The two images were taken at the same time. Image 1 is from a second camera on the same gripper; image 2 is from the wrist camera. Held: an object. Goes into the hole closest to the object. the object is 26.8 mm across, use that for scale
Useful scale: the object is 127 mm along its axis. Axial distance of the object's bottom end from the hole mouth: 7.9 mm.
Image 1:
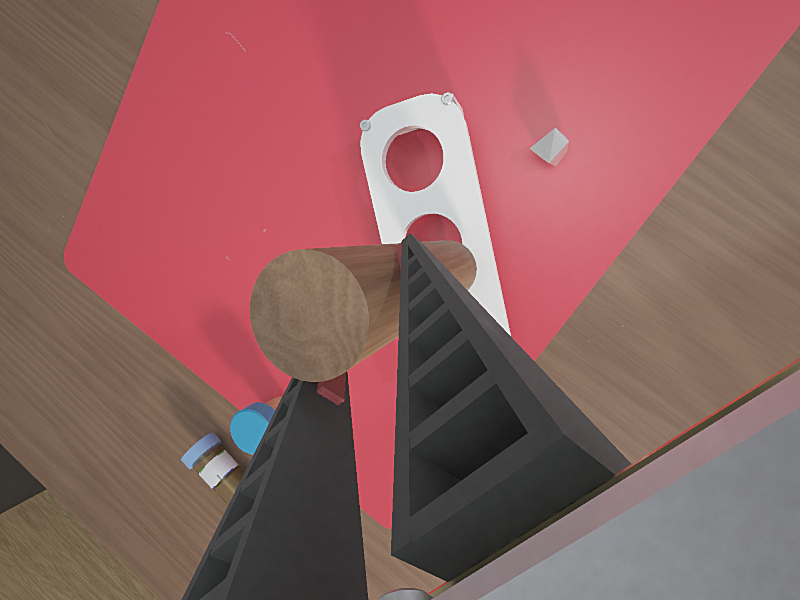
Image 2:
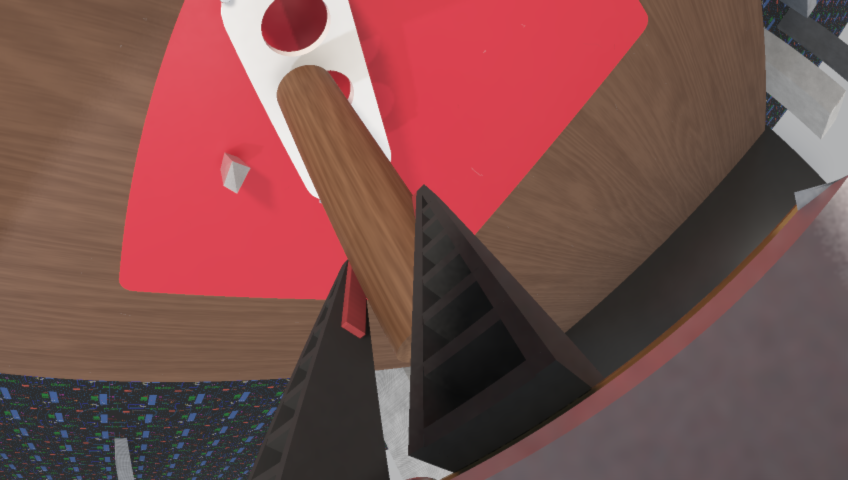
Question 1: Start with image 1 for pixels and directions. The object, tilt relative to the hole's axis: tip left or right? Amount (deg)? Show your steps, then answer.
Tip at [448, 269]
50 mm back along its center line: [417, 279]
If it were straight, that would be at [421, 282]
The difference has a component of 4.6 px left
At about 2.69 px/mm, that's 4.6 / 2.69 = 1.7 mm
Its tail end leans asin(1.7 / 50) = 2° that way, so its tip points right
Final answer: 2 degrees right
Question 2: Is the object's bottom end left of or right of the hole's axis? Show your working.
Tip at [448, 269], hole at [431, 245]
Gap along the axis ≈ 7.9 mm
Pushed straight in, it lands at [451, 267]
Its miss has a component of 20.3 px right
Scale that way ≈ 2.03 px/mm
Offset = 20.3 / 2.03 = 10.0 mm
Final answer: right
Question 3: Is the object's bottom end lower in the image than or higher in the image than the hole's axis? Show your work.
Tip at [448, 269], hole at [431, 245]
Gap along the axis ≈ 7.9 mm
Pushed straight in, it lands at [451, 267]
Its miss has a component of 22.1 px down in the image
Scale that way ≈ 2.07 px/mm
Offset = 22.1 / 2.07 = 10.7 mm
Final answer: lower
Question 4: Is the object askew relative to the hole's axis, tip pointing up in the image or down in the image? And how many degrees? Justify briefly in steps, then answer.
Tip at [448, 269]
50 mm back along its center line: [417, 279]
If it were straight, that would be at [421, 282]
The difference has a component of 2.3 px up in the image
At about 2.76 px/mm, that's 2.3 / 2.76 = 0.8 mm
Its tail end leans asin(0.8 / 50) = 1° that way, so its tip points down in the image
Final answer: 1 degree down
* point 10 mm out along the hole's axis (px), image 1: [426, 246]
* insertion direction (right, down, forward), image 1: [0.27, -0.15, 0.95]
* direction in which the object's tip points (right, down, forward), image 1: [0.30, -0.13, 0.94]
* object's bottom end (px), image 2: [305, 91]
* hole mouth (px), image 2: [324, 98]
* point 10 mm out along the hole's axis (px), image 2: [329, 108]
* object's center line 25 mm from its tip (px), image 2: [320, 119]
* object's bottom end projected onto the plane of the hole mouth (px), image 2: [301, 84]
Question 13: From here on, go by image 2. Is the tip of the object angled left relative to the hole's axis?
yes
